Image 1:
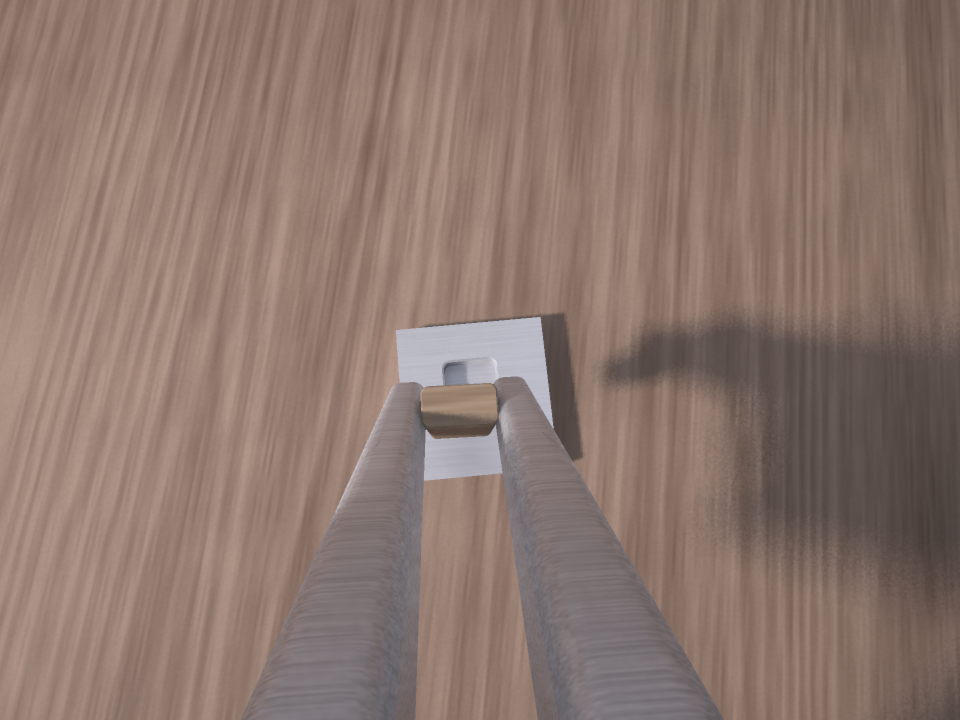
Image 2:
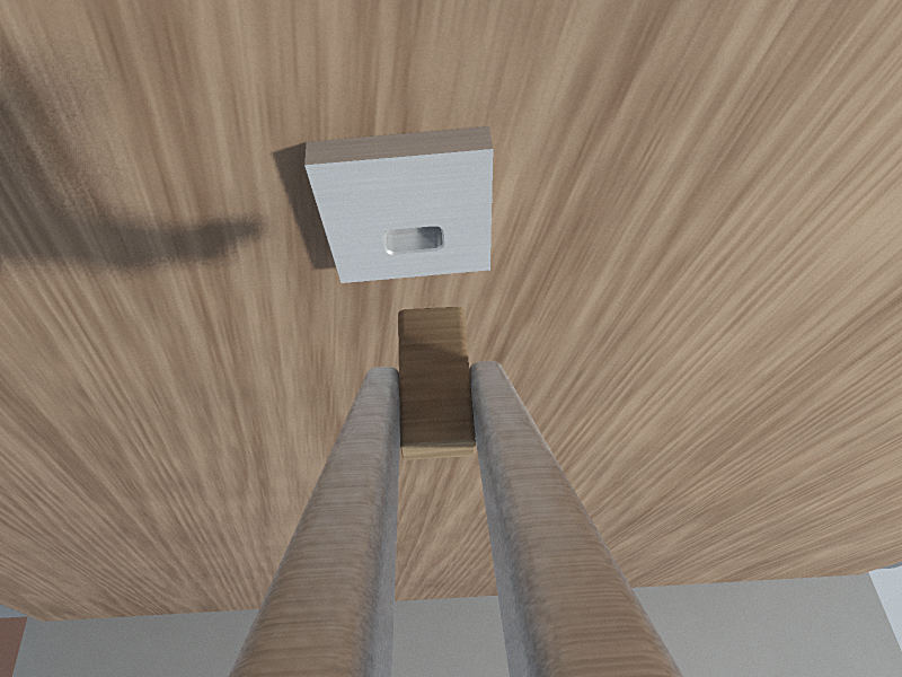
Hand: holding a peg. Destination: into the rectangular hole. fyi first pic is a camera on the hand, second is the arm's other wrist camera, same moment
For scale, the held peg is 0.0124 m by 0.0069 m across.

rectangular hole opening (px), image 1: [470, 375]
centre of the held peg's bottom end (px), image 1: [460, 420]
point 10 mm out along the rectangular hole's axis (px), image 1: [469, 368]
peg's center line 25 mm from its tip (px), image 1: [459, 406]
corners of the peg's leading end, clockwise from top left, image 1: [429, 405], [489, 402], [492, 435], [430, 439]
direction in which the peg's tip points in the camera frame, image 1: [-0.02, 0.20, 0.98]
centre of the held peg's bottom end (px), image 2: [431, 317]
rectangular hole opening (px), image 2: [413, 240]
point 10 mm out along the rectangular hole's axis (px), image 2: [416, 274]
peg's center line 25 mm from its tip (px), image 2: [437, 440]
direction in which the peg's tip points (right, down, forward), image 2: [-0.06, -0.85, 0.53]
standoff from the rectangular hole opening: 31.9 mm
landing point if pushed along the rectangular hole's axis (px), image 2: [421, 195]
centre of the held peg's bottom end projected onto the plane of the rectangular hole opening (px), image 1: [463, 431]
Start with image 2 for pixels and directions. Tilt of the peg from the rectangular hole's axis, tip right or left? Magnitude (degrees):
right, 1°
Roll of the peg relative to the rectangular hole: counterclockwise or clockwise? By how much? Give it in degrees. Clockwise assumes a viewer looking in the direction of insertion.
clockwise, 2°
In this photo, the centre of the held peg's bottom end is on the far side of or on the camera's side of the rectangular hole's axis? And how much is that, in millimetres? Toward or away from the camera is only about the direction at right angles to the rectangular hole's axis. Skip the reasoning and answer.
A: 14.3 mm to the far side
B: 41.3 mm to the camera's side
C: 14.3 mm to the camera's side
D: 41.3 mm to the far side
C
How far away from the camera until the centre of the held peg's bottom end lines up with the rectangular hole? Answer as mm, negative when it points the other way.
14.3
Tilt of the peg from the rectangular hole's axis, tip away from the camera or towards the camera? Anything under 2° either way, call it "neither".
neither
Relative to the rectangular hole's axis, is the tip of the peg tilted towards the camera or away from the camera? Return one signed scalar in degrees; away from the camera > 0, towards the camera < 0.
0
